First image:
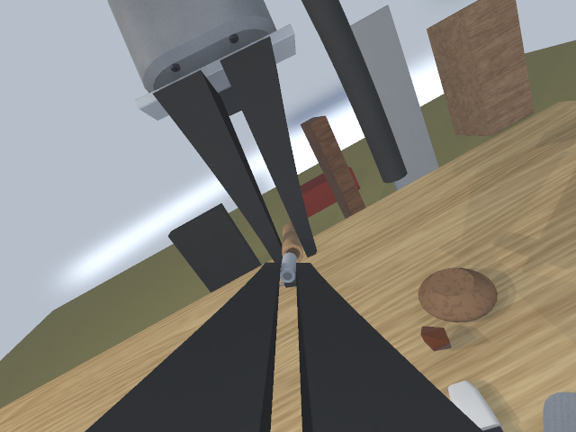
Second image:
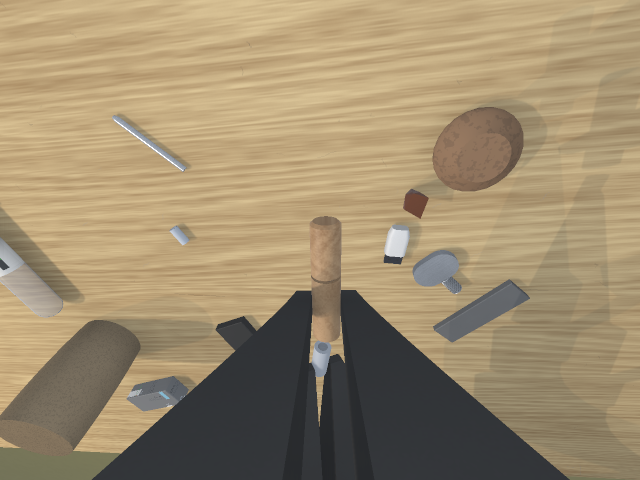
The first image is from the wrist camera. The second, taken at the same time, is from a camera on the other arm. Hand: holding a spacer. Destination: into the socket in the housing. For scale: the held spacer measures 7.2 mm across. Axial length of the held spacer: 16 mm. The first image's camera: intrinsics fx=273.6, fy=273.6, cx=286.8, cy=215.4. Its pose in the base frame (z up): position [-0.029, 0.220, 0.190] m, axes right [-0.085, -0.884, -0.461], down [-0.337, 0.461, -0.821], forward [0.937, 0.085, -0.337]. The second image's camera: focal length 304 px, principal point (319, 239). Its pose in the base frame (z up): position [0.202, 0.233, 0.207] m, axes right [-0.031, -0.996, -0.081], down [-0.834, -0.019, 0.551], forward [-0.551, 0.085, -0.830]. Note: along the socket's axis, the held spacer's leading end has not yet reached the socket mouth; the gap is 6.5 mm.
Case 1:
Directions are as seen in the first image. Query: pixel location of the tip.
(289, 258)

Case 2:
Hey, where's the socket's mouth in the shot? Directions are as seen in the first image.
(292, 254)

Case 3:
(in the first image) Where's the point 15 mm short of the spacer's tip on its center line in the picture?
(287, 275)

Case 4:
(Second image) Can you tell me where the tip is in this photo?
(322, 346)

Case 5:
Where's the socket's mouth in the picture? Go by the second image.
(326, 333)

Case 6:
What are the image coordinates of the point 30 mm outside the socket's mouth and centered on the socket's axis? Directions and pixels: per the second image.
(327, 384)

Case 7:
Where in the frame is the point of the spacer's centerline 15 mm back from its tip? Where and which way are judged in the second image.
(318, 369)

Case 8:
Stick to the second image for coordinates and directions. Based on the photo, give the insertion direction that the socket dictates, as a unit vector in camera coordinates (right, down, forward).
[-0.02, -0.91, -0.42]

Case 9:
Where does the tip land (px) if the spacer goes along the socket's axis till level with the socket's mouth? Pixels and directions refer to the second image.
(322, 334)

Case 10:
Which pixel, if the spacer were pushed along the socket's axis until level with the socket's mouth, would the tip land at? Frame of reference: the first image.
(289, 254)

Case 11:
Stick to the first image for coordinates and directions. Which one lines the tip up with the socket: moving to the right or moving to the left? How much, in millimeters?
right, 1.8 mm

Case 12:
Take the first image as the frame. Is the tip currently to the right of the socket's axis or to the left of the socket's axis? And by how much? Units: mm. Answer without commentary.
left, 1.8 mm

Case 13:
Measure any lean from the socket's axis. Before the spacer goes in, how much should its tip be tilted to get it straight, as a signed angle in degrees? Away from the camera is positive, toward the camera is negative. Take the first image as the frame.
+9°
